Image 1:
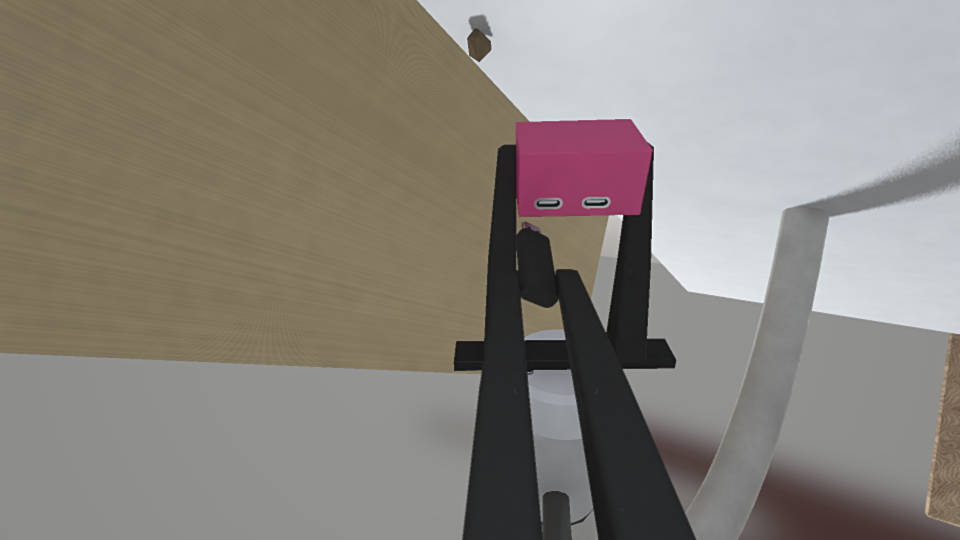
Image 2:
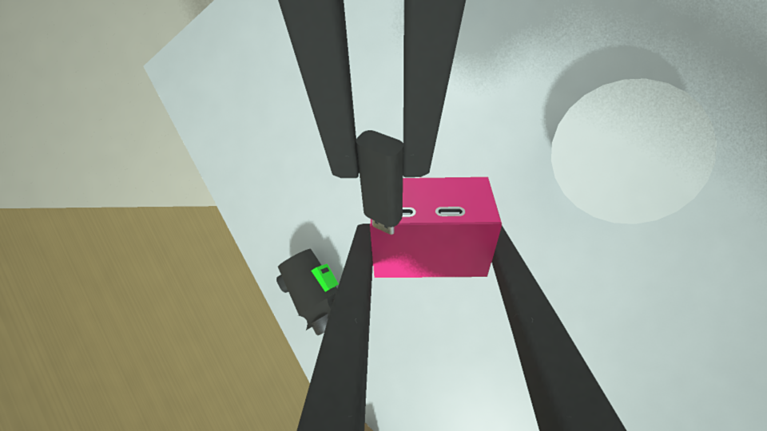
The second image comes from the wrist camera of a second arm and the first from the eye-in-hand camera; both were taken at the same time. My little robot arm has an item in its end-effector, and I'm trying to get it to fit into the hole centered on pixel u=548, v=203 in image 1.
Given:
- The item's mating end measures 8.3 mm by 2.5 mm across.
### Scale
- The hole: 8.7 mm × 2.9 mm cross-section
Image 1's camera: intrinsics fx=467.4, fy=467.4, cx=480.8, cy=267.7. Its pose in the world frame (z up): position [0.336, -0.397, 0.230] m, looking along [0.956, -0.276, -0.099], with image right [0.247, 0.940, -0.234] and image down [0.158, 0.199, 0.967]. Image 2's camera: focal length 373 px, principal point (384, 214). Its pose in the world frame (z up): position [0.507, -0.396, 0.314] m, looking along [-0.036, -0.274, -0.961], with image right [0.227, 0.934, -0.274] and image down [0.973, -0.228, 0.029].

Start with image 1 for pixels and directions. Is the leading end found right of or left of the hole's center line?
left
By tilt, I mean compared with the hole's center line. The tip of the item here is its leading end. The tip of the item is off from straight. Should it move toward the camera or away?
away
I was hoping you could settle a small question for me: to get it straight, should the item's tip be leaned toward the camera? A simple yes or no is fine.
No
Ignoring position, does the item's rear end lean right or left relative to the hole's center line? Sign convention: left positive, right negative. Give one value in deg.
1
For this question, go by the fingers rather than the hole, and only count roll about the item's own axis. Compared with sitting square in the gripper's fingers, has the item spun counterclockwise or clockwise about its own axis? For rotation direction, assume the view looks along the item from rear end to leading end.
clockwise
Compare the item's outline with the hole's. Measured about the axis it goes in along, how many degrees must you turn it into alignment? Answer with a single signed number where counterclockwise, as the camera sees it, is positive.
+31 degrees
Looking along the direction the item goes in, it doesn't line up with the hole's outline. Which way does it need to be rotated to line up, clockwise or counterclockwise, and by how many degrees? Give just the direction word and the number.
counterclockwise 31
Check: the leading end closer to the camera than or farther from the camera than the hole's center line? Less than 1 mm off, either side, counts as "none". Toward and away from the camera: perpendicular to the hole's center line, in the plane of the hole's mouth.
farther
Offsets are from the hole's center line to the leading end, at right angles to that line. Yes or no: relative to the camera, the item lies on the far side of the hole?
Yes
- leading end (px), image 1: (531, 226)
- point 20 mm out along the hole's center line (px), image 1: (554, 232)
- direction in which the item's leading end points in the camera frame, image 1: [0.01, -0.68, 0.74]
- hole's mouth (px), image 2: (400, 212)
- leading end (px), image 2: (383, 228)
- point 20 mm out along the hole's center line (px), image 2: (401, 167)
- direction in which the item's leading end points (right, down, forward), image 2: [0.03, 0.64, 0.77]
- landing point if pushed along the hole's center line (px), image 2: (383, 231)
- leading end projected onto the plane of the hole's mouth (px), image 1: (531, 224)
